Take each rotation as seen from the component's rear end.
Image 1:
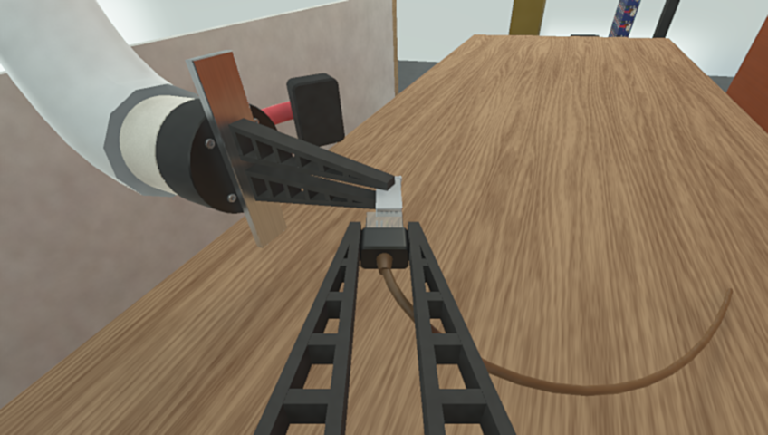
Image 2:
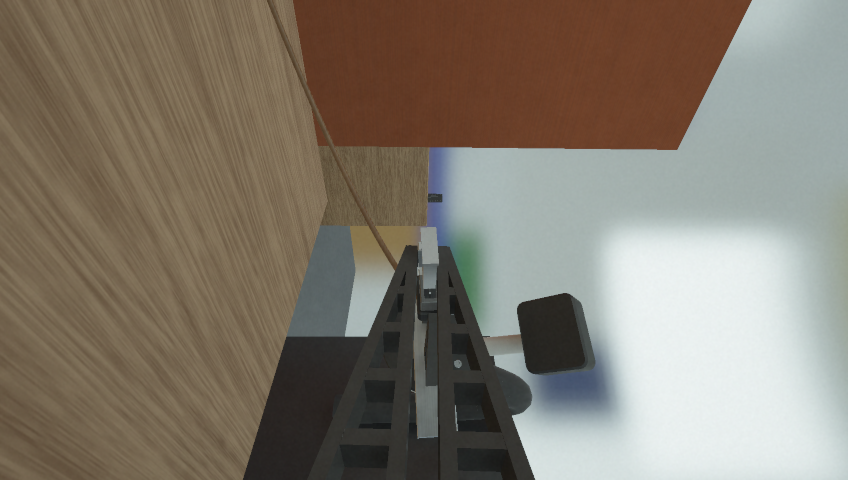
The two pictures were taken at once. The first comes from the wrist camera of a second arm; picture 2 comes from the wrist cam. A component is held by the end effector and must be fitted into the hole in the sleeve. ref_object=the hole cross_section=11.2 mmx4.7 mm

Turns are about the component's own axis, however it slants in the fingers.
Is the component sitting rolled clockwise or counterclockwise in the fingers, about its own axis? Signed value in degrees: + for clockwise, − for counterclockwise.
-5

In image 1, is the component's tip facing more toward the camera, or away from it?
toward

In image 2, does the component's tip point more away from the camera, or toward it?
away
